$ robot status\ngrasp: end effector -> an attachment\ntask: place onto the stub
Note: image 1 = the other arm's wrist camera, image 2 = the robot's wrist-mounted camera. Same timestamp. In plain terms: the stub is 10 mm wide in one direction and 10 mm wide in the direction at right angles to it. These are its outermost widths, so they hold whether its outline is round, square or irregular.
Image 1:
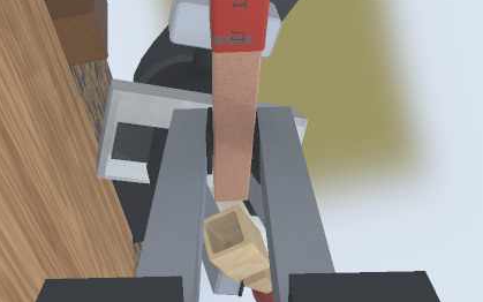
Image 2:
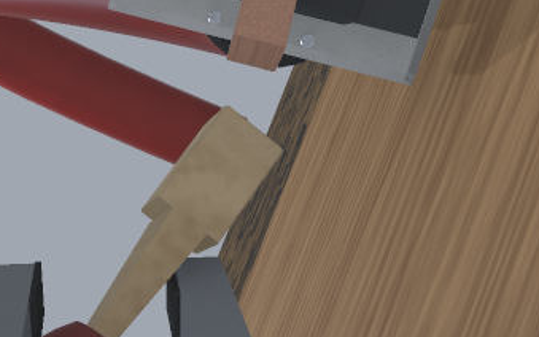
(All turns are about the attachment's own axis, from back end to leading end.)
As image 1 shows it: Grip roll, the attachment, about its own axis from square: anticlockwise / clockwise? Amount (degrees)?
14° anticlockwise

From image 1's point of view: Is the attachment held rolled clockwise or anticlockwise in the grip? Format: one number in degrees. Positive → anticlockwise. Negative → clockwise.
14

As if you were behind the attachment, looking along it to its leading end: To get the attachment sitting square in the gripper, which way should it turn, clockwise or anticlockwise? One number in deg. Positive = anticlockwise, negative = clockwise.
14

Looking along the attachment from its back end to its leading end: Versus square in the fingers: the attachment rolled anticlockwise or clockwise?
Clockwise
